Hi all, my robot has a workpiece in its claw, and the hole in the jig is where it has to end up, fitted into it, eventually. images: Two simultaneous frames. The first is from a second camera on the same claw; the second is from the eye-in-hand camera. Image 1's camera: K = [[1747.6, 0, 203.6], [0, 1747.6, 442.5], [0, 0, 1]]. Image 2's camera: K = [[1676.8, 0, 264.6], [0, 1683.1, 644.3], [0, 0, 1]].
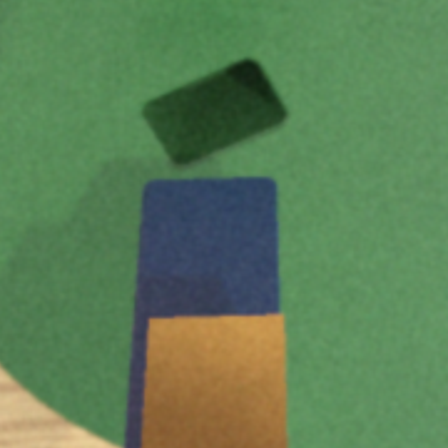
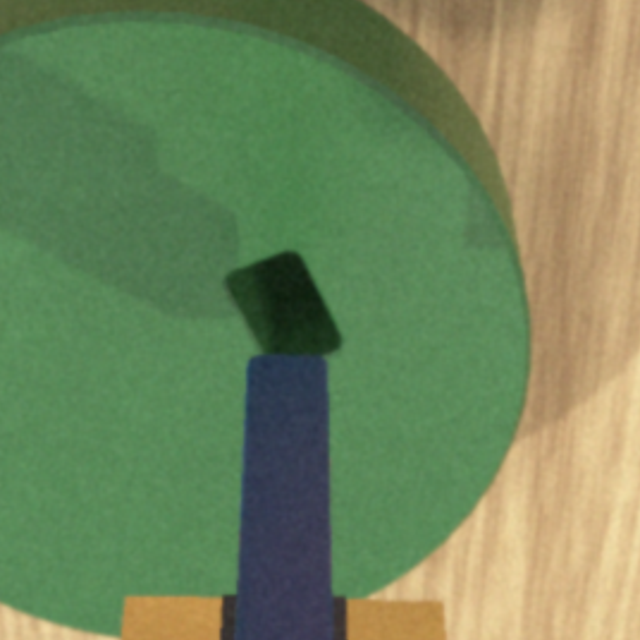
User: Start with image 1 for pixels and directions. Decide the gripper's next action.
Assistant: Turn the workpiece 25° counterclockwise, as seen from its tail end. Then guide it straight in.

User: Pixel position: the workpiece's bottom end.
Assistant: [211, 212]

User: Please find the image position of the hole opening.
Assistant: [213, 115]

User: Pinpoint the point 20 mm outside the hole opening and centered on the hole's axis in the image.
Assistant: [211, 217]

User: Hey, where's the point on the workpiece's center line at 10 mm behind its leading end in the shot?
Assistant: [209, 269]

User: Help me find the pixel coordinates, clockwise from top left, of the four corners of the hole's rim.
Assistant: [136, 108], [253, 56], [290, 121], [176, 171]

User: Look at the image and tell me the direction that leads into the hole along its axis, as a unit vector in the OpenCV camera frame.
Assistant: [0.02, -0.69, 0.73]

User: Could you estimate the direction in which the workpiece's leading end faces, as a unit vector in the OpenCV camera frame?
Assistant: [0.02, -0.69, 0.73]

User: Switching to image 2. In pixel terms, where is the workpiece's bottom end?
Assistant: [286, 410]

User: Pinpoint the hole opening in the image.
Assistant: [285, 314]

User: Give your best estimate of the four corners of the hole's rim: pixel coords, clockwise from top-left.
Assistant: [221, 278], [296, 247], [347, 349], [274, 376]

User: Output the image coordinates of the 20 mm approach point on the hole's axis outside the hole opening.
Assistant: [283, 412]

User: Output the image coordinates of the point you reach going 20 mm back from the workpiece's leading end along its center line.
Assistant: [285, 524]

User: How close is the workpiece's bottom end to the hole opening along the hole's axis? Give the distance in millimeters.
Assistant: 19.5 mm

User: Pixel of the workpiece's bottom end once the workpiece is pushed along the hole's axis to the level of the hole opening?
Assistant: [288, 314]

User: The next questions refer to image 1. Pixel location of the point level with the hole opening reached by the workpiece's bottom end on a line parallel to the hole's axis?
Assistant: [213, 112]

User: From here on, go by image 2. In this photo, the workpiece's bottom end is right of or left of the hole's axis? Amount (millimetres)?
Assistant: 0.4 mm right
